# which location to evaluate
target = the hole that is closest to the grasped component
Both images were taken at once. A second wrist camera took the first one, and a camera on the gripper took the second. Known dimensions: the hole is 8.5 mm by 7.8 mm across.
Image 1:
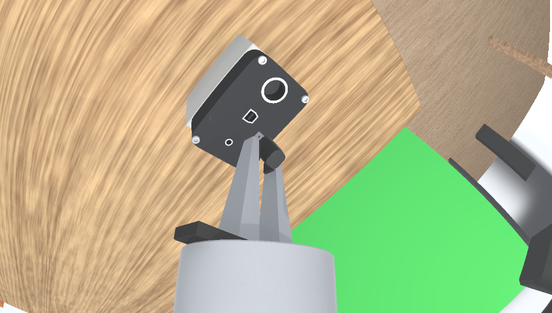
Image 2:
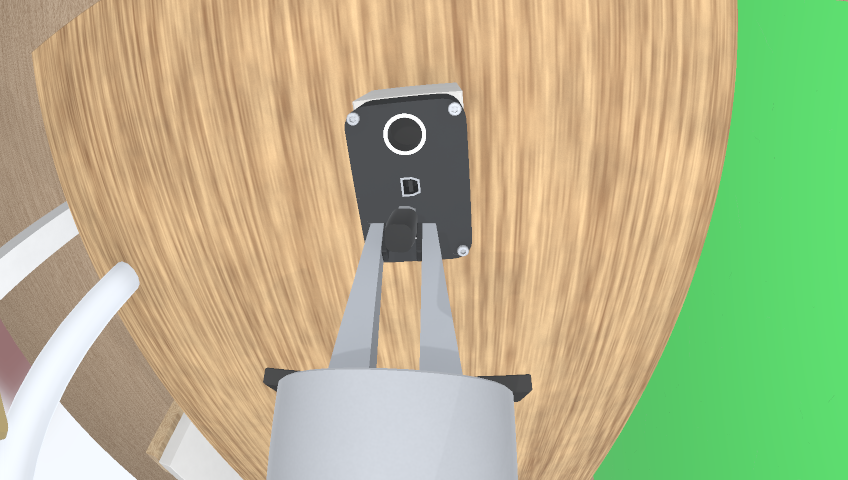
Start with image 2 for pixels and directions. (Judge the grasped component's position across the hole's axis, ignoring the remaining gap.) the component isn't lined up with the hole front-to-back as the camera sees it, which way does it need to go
forward, toward the camera
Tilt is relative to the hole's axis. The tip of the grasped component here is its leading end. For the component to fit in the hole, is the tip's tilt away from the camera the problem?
Yes
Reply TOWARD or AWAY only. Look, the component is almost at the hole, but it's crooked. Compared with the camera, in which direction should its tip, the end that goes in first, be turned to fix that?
TOWARD
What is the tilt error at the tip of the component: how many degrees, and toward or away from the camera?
8° away from the camera
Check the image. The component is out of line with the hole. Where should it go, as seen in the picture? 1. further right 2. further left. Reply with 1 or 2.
2
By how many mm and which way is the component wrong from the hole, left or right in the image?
1.0 mm right
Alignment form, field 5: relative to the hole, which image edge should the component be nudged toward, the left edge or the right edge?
Left edge
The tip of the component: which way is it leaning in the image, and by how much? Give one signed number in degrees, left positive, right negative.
-3°
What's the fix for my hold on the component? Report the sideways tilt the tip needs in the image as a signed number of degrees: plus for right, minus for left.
-3°
